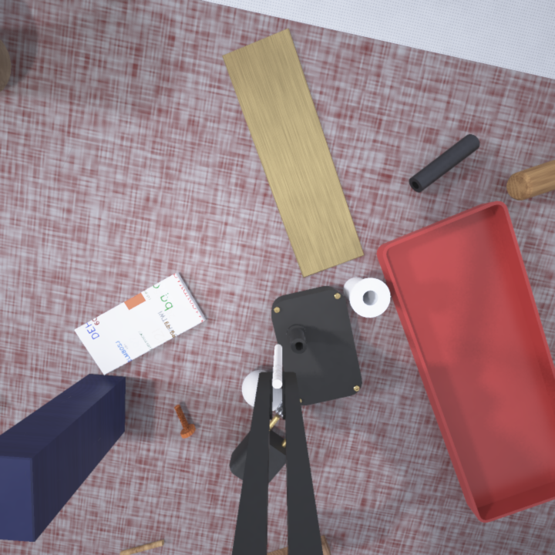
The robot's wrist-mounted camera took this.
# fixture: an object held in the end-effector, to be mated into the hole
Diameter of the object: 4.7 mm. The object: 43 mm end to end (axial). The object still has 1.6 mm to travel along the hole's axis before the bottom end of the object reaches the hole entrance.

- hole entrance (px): (299, 346)
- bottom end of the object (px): (278, 347)
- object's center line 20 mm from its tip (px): (277, 362)
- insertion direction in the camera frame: [0.00, -0.12, 0.99]
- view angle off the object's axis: 23.0 degrees
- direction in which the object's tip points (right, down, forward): [0.02, -0.14, 0.99]
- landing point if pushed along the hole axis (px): (278, 346)
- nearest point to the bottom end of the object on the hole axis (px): (299, 347)

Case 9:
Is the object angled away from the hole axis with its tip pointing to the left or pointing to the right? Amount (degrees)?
1.0 degrees right

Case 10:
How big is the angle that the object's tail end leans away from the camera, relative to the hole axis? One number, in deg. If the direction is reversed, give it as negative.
0.9
